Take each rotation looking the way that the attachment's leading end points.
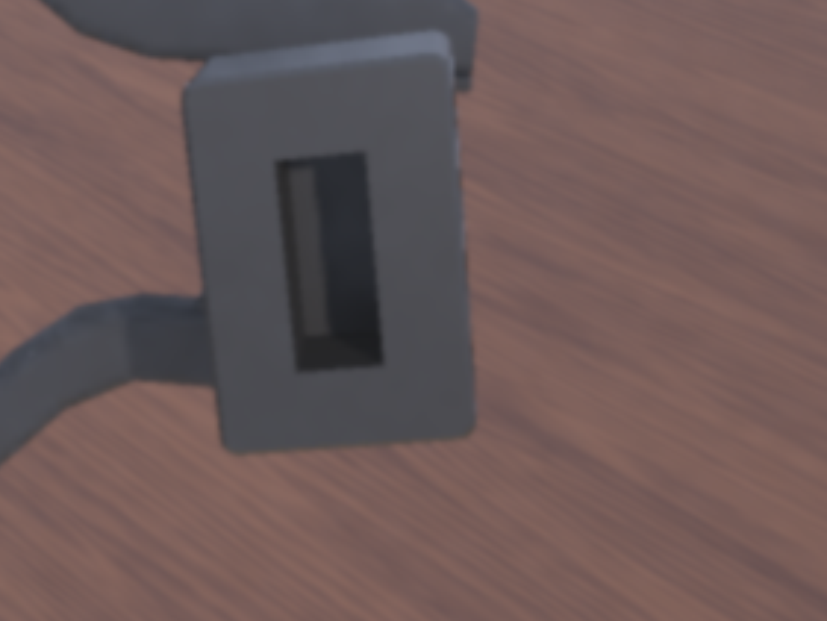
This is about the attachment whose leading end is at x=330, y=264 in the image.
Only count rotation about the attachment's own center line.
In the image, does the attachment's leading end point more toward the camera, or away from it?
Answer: toward
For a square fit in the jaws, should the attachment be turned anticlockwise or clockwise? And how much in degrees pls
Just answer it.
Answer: 9.8° anticlockwise
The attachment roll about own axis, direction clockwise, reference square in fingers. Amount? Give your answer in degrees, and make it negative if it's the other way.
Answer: 9.8
